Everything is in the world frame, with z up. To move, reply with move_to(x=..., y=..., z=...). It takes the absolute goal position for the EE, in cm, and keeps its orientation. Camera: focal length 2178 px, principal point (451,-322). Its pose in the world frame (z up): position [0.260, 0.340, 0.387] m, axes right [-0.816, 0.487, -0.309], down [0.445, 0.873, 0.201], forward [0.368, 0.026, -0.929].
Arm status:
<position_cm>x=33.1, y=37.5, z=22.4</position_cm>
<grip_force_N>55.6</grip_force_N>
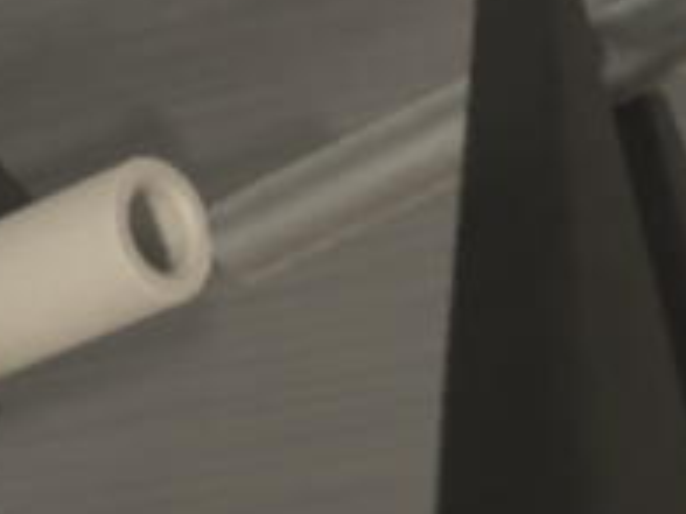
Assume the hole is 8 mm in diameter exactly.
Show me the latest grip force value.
55.6 N
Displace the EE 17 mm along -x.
move_to(x=31.4, y=37.5, z=22.4)
